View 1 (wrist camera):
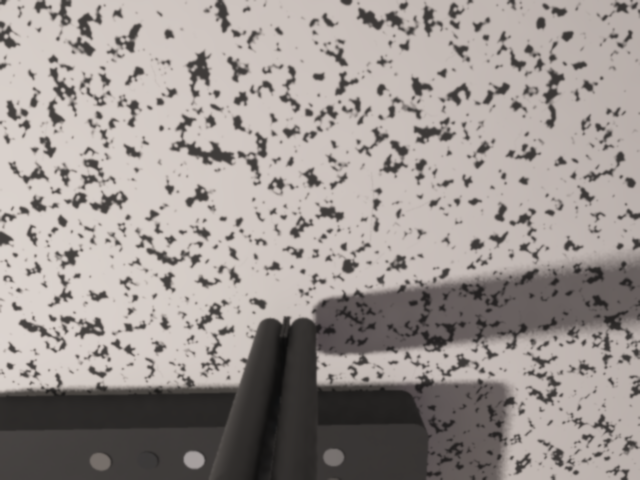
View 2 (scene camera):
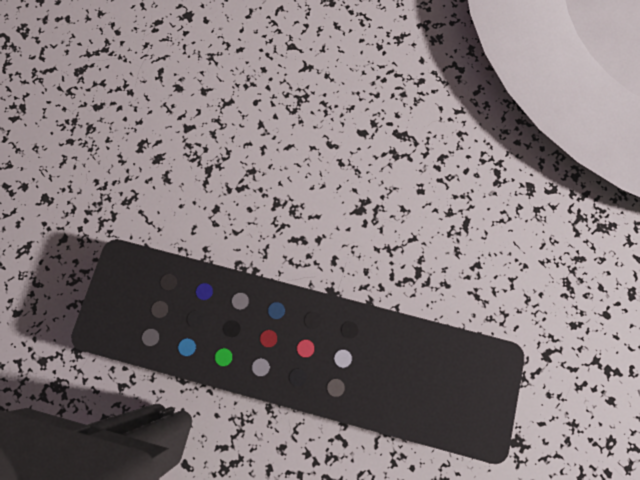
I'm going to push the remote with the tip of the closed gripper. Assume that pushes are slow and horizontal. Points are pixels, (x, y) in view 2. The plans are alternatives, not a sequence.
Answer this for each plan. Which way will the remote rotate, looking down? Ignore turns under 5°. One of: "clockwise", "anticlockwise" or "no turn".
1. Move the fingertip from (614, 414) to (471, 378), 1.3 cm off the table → no turn
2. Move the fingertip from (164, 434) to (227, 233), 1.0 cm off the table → clockwise
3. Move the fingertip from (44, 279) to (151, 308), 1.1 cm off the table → no turn
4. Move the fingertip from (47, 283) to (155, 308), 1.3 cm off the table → no turn
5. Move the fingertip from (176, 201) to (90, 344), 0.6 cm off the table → anticlockwise
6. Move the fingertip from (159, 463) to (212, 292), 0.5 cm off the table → clockwise
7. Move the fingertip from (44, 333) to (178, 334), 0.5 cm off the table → no turn
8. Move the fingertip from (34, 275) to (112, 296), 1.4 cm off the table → no turn
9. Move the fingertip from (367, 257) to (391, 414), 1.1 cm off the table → clockwise
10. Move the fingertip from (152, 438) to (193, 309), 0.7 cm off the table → clockwise
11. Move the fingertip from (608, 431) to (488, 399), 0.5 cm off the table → no turn
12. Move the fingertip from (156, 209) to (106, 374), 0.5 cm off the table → anticlockwise
